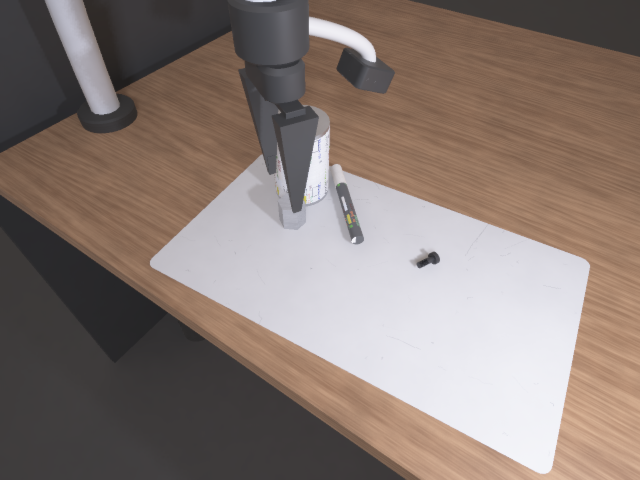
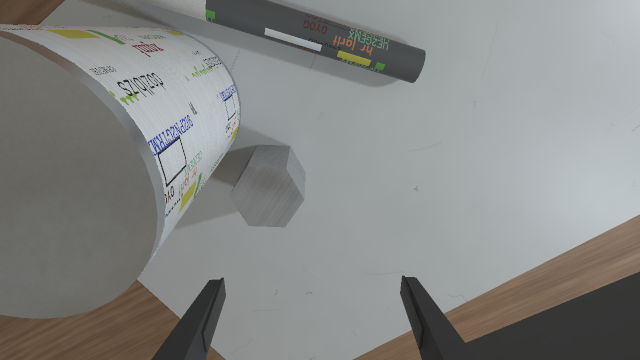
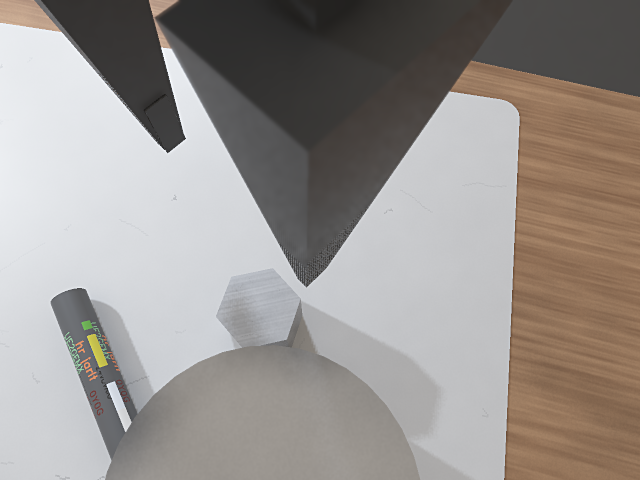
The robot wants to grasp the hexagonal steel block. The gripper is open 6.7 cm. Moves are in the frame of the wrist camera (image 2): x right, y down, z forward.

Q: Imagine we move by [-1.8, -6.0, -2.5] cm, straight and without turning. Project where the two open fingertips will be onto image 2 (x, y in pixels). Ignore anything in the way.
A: [146, 118] and [362, 117]

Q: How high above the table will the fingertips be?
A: 7.7 cm

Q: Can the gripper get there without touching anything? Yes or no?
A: No

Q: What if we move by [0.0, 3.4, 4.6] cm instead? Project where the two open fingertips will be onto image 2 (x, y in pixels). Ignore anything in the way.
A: [249, 325] and [380, 323]

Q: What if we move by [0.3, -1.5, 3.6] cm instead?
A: [250, 233] and [389, 232]
